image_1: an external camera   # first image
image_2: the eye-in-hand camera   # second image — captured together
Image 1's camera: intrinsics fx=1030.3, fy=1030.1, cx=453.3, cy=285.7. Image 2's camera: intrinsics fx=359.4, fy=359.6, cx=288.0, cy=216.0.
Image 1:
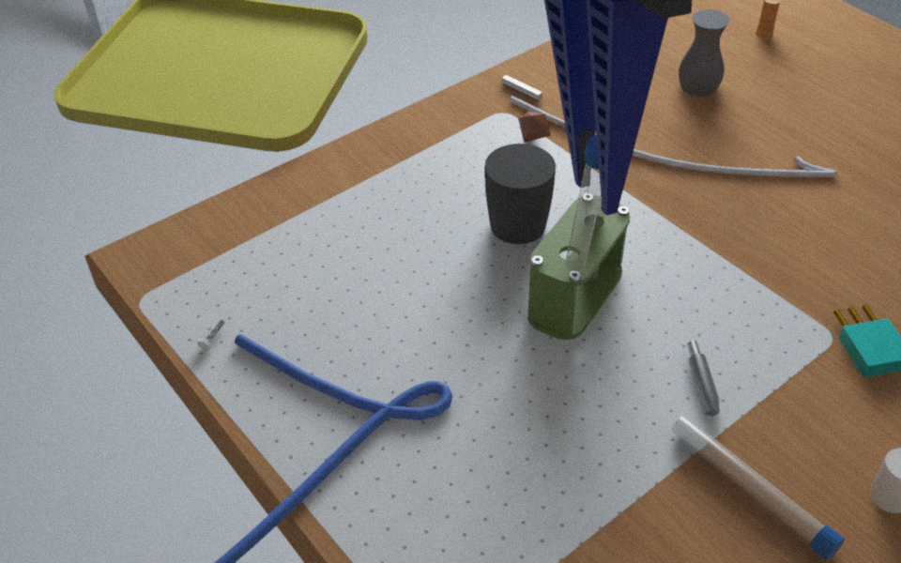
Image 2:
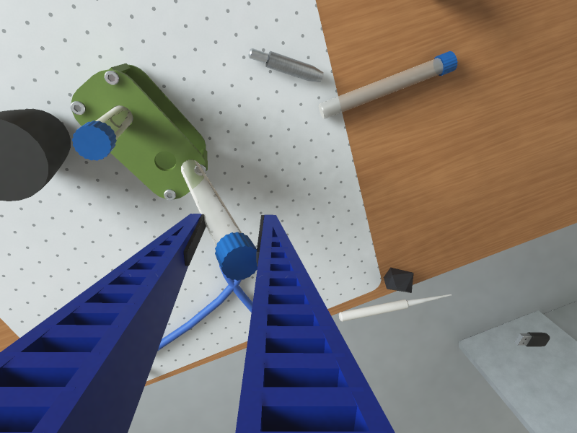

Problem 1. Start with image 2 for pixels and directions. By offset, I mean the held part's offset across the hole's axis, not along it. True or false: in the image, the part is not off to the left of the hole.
True
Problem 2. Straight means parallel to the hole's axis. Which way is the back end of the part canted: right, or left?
It's canted right.
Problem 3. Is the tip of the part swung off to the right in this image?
No.
